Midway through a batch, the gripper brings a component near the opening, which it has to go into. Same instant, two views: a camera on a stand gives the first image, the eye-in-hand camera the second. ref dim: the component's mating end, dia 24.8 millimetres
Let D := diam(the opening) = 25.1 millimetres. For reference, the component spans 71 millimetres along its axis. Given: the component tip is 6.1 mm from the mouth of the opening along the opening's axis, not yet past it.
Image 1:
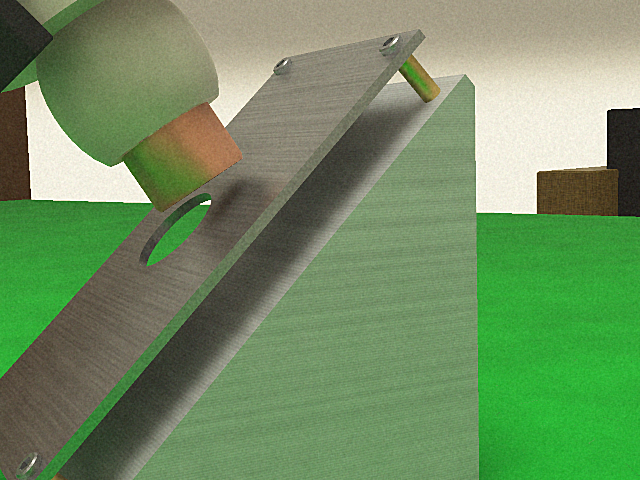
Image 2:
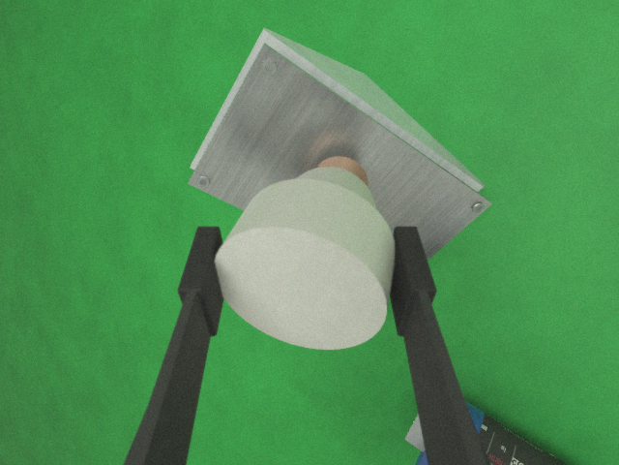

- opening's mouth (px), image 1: (174, 229)
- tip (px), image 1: (202, 185)
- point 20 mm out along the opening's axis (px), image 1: (118, 175)
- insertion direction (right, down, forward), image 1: [0.64, 0.66, 0.39]
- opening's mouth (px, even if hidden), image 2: (339, 201)
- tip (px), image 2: (341, 179)
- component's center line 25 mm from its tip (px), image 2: (328, 212)
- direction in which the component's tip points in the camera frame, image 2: [0.27, -0.65, 0.71]
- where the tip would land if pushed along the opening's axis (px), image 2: (339, 172)
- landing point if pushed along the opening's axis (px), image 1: (219, 202)

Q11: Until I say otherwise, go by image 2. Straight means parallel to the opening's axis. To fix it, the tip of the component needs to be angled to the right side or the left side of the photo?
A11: It needs to be angled to the left side.

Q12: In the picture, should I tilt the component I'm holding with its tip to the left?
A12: Yes

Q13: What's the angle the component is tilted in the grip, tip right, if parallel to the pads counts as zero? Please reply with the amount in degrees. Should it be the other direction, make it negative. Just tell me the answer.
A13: 16

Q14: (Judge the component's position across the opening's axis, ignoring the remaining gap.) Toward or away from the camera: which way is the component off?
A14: Toward the camera

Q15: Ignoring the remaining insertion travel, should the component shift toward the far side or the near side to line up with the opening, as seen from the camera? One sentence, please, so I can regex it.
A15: It should shift toward the far side.

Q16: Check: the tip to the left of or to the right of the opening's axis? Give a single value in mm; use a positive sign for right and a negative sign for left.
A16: 3.4

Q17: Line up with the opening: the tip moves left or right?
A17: left

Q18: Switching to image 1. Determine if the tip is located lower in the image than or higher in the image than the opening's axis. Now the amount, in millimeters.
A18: higher, 12.5 mm

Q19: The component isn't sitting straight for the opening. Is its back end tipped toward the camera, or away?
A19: Away

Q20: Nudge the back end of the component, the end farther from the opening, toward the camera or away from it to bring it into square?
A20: Toward the camera

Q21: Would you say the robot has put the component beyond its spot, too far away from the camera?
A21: No

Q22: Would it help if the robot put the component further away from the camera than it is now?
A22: Yes
